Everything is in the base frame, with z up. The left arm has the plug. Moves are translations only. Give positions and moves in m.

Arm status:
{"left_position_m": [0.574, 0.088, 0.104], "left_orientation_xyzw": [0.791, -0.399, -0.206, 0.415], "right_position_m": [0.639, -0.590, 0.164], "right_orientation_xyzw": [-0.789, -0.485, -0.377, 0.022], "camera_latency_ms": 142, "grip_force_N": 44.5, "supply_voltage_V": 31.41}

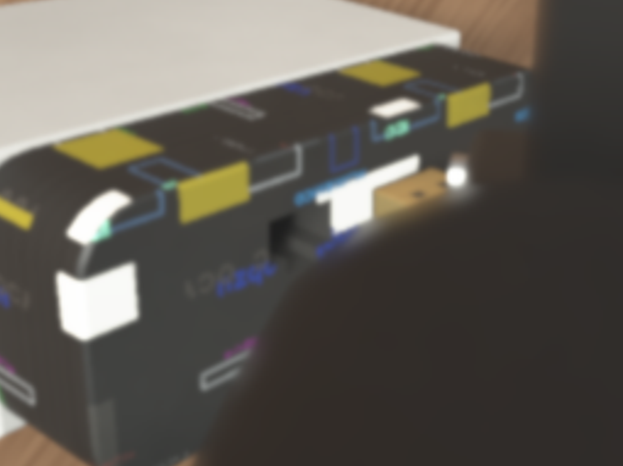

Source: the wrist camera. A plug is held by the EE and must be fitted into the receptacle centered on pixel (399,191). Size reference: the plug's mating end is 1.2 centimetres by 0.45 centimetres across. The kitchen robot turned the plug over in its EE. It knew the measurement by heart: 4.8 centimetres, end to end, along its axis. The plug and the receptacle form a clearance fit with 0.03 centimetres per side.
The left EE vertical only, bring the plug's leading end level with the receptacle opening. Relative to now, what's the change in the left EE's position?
[0.000, 0.000, -0.011]
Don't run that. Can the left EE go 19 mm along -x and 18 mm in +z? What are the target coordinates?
[0.555, 0.088, 0.122]
